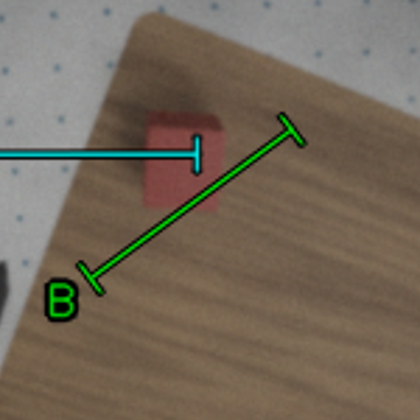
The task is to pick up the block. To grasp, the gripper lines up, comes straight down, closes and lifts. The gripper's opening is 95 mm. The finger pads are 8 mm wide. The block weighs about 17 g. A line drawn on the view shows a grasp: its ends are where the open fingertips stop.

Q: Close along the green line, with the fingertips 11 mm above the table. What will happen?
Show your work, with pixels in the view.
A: Open fingertips: (90, 278) and (291, 129)
Way in: clear.
The fingers overlap it by 14 mm from their tips.
They only catch its edge, so the first finger pushes it aside.
Answer: A finger catches its edge, and pushes it aside.
